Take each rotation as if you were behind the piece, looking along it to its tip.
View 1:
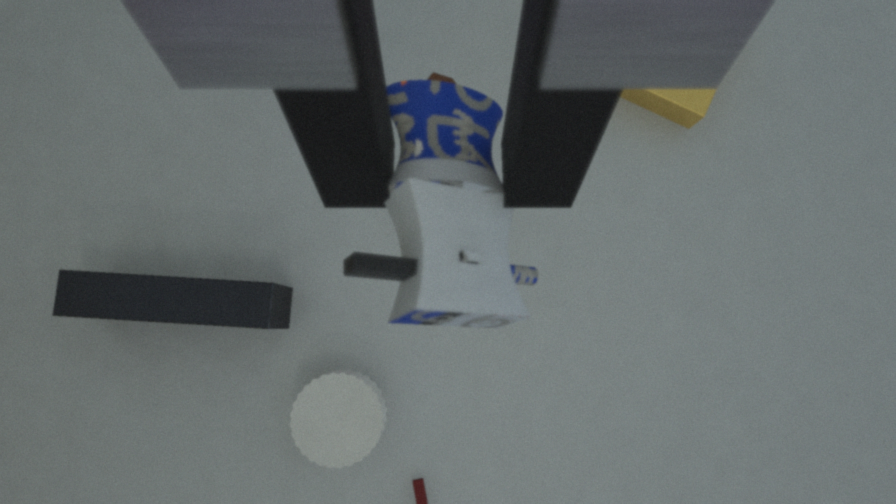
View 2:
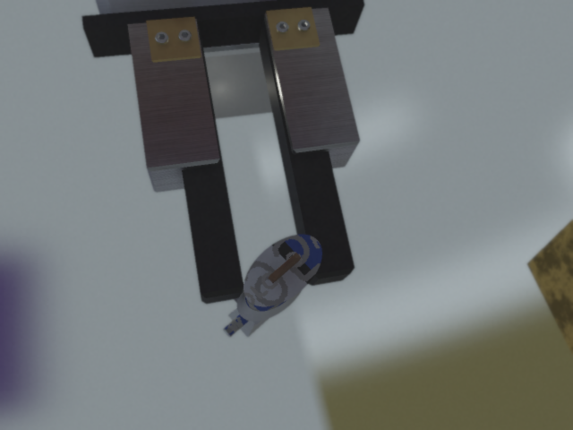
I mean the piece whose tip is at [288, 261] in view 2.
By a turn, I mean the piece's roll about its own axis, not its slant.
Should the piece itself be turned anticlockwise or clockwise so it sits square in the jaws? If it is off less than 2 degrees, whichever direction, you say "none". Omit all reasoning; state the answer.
anticlockwise
